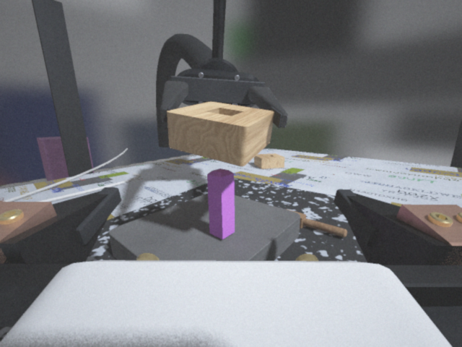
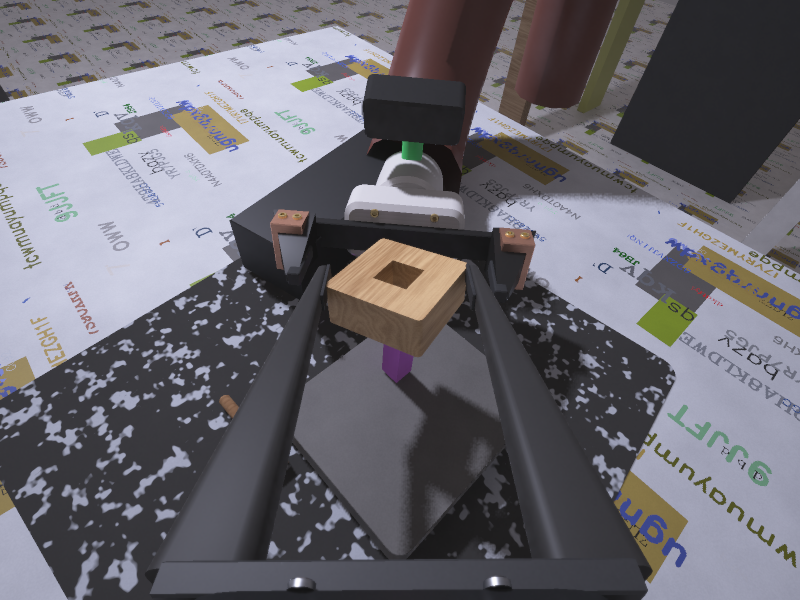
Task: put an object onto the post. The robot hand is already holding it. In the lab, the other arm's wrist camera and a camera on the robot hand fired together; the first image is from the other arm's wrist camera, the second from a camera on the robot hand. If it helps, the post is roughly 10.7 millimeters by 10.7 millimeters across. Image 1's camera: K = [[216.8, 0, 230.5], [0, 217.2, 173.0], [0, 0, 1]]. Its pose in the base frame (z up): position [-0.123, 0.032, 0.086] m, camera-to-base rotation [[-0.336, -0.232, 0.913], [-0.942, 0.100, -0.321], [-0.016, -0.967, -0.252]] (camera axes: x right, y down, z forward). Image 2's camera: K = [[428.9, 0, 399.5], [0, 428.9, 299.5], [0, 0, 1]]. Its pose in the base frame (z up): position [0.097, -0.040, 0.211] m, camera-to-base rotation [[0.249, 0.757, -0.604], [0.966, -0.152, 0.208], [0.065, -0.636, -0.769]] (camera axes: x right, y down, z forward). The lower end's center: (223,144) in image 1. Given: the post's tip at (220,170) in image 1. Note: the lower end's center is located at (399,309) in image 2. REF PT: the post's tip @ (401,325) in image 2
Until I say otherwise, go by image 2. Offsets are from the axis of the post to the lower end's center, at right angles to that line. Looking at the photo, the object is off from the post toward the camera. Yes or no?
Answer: Yes
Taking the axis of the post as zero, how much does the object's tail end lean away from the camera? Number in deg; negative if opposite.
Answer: 12
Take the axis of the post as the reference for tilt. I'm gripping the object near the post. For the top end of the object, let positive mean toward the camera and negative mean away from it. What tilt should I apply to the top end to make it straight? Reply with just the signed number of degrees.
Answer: 12
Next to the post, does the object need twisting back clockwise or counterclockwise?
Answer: clockwise
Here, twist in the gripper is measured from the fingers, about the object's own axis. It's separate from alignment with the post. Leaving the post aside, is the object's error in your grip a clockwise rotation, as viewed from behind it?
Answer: Yes
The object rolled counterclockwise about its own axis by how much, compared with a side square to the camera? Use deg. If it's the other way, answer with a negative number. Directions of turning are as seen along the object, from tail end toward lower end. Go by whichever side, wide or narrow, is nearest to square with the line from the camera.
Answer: -30
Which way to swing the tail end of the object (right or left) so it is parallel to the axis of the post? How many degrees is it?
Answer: Right, 5°
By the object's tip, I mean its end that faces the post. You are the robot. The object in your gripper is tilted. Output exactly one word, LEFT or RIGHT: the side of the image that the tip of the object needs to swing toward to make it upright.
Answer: LEFT
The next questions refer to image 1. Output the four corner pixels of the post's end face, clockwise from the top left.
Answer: (212,170), (220,168), (228,170), (220,172)
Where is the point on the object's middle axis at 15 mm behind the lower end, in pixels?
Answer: (224,117)
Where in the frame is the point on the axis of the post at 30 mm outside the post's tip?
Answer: (218,114)
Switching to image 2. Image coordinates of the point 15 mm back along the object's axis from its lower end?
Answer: (399,280)
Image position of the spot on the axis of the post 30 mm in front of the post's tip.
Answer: (406,280)
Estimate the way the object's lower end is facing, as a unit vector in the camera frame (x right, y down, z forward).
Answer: [0.00, 0.79, 0.61]
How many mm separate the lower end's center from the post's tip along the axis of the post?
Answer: 14.0 mm
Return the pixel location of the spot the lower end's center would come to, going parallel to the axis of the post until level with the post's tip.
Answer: (397,329)
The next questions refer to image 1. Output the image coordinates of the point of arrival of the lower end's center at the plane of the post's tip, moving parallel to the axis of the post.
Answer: (223,169)
